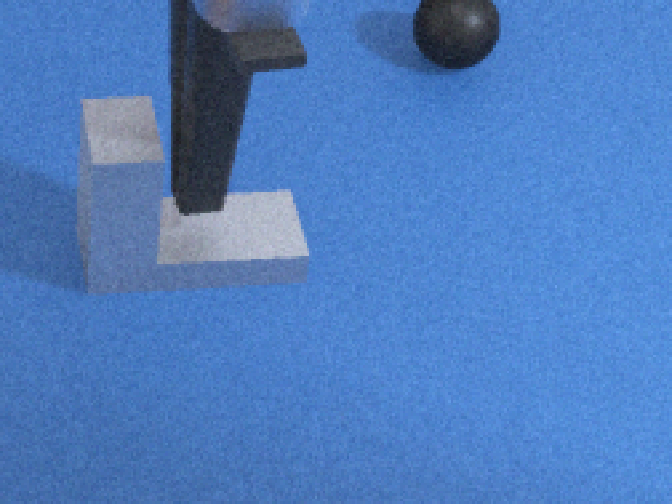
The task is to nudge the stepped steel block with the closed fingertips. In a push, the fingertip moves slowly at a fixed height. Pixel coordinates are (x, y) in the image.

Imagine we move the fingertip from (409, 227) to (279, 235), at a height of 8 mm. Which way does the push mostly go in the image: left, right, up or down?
left

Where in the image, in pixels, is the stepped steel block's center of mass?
(153, 210)

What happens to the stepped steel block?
It slides along with almost no turn.
